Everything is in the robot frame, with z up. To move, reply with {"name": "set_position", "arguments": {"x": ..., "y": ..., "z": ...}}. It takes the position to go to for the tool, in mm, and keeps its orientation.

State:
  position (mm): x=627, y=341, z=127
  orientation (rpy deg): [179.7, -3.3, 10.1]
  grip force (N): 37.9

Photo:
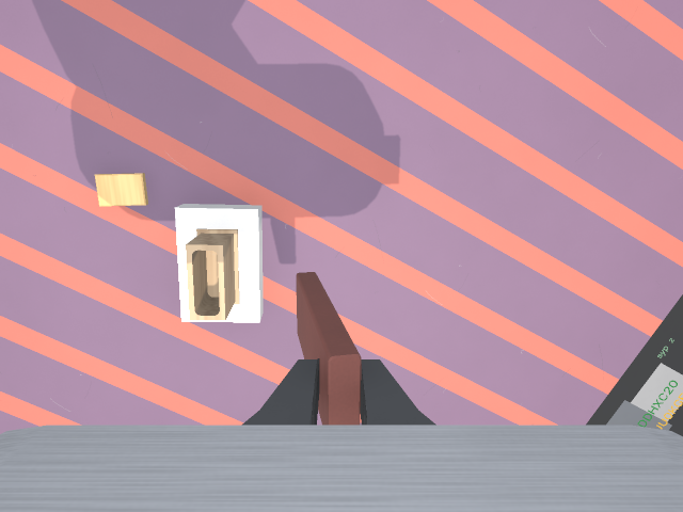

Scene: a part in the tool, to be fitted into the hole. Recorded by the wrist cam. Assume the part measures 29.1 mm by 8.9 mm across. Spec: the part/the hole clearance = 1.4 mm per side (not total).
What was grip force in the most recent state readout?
37.9 N
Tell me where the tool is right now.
x=627, y=341, z=127
